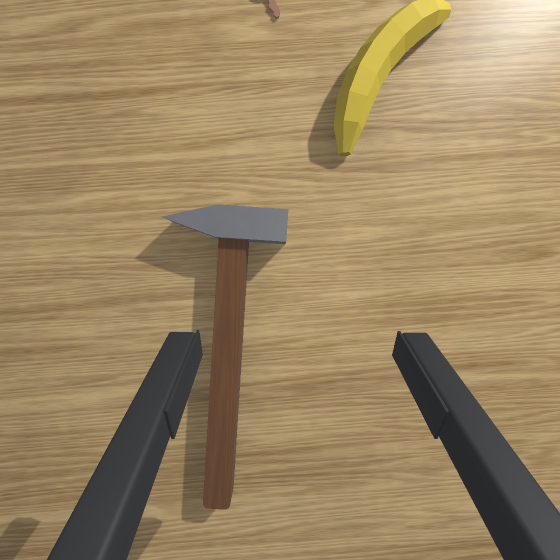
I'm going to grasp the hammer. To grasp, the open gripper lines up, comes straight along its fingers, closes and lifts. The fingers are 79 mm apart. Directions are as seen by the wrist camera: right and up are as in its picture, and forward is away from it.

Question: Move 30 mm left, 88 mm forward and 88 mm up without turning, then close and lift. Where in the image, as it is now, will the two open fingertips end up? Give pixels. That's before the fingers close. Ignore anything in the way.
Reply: [193, 191] and [304, 192]

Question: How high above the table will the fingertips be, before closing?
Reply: 29 mm

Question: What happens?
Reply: The fingers miss it, and close on air.
